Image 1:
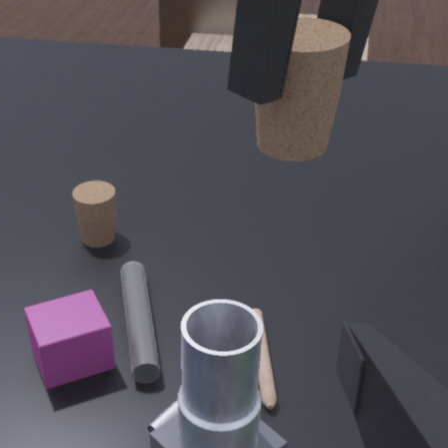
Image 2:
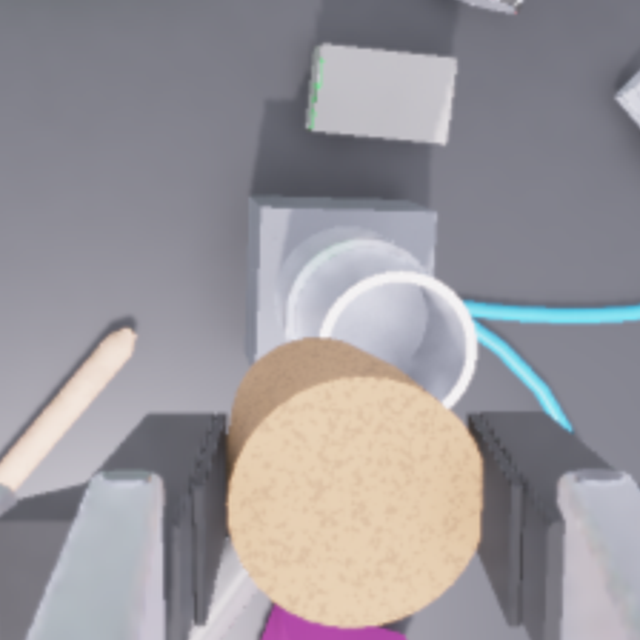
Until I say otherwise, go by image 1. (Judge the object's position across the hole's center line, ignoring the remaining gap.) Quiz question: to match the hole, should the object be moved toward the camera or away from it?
Toward it

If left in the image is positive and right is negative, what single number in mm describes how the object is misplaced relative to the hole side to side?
-21.7 mm

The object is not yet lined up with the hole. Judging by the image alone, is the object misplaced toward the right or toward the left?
Toward the right

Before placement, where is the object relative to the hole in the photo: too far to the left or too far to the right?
It's too far to the right.
